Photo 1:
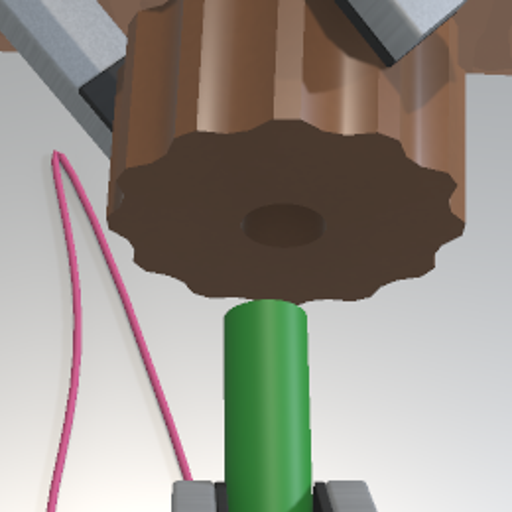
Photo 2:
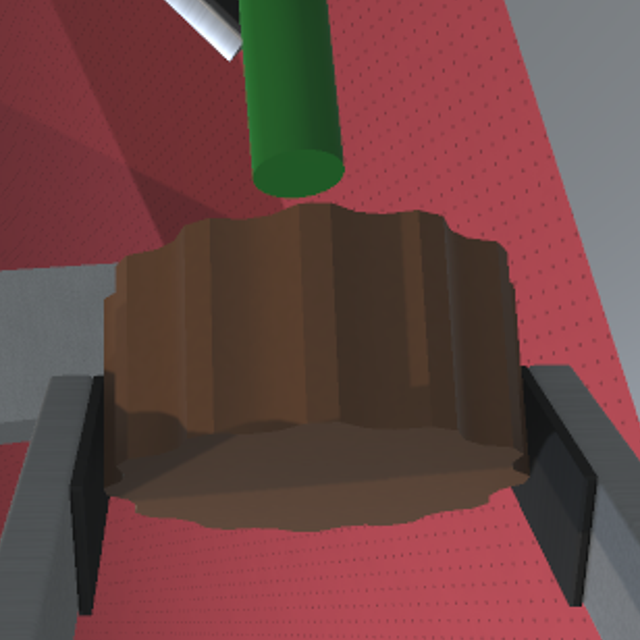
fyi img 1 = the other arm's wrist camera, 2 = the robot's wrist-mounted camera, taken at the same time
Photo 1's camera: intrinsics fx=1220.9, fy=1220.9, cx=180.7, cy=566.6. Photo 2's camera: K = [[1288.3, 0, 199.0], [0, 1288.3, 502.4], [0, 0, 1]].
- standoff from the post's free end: 0.95 cm
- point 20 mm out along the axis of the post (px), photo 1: (261, 116)
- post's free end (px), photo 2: (298, 174)
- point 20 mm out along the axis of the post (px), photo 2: (320, 416)
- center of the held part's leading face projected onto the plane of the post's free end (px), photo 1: (286, 324)
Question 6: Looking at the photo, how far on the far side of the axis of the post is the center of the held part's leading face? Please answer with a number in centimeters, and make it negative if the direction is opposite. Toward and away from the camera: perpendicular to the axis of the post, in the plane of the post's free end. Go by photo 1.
0.10
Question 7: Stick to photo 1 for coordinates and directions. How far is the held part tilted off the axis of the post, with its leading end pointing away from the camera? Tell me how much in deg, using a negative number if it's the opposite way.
1.0
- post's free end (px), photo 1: (265, 319)
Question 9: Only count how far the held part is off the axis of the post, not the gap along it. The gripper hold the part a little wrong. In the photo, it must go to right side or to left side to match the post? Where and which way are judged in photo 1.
Left side
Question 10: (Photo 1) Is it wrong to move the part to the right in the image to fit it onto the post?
Yes
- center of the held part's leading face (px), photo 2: (307, 297)
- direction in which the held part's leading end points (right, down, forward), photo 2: [-0.02, -0.97, 0.24]
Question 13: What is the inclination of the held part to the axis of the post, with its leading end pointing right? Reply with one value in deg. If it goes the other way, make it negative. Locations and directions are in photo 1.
-3.4
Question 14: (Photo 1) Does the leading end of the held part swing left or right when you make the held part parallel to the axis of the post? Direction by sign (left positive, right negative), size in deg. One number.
-3.4
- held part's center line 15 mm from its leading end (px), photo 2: (314, 485)
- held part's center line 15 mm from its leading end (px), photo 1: (289, 78)
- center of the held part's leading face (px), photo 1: (283, 226)
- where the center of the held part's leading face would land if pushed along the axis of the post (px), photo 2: (297, 188)
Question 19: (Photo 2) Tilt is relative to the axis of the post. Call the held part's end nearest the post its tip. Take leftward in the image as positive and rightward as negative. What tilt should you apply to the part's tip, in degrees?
2.7°
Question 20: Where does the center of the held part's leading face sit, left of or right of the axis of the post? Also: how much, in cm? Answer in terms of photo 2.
left, 0.02 cm
